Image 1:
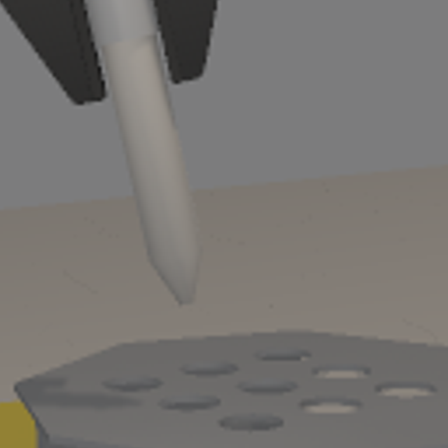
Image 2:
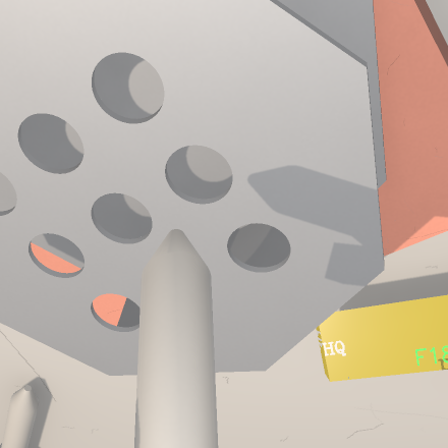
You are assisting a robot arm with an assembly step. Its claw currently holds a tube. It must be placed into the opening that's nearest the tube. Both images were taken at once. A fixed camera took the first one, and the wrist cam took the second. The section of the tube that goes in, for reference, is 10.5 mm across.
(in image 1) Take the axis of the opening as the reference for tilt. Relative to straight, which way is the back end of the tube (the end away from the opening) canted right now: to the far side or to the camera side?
Far side

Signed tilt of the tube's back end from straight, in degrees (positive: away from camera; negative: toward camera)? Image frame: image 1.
+3°

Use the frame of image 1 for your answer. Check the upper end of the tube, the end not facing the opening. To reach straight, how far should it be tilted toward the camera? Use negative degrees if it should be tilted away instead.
3°

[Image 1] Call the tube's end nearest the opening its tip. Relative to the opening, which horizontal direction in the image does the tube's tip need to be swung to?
Left

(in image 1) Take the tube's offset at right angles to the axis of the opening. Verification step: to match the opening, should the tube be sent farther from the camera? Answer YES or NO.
YES

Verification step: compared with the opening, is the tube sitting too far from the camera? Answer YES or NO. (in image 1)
NO

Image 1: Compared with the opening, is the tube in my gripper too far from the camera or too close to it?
It's too close to the camera.
